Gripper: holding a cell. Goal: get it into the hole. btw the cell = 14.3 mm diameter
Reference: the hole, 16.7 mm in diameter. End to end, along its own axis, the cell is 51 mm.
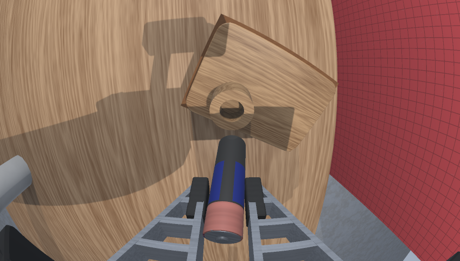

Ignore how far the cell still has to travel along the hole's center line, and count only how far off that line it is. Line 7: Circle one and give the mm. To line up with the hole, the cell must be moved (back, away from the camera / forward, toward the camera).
Forward, toward the camera, 2.9 mm

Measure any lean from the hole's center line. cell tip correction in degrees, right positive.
-4

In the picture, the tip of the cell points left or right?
right

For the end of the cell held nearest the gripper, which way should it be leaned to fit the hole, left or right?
right

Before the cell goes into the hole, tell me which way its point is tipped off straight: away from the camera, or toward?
Toward
